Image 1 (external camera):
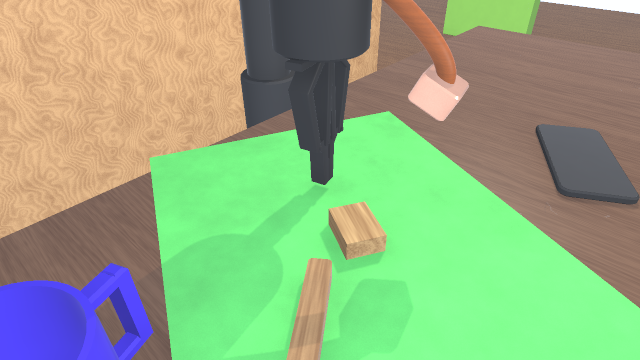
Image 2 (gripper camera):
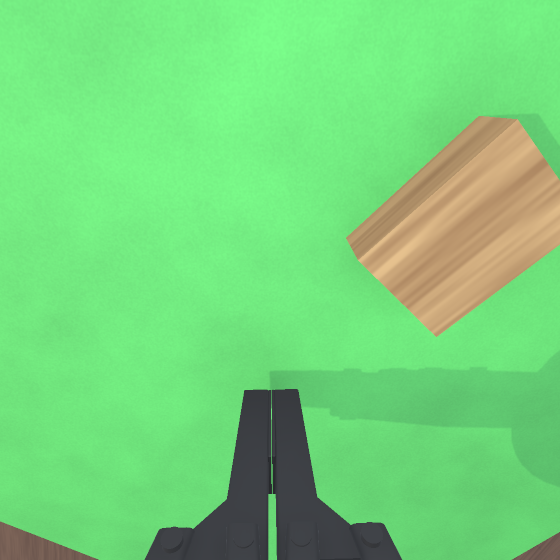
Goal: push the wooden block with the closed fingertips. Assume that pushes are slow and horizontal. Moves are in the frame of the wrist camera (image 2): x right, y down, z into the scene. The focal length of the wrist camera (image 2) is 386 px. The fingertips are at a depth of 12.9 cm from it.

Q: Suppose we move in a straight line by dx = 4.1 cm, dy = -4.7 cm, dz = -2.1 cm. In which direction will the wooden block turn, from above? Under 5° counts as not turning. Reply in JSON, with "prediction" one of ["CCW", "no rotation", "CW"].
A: {"prediction": "no rotation"}
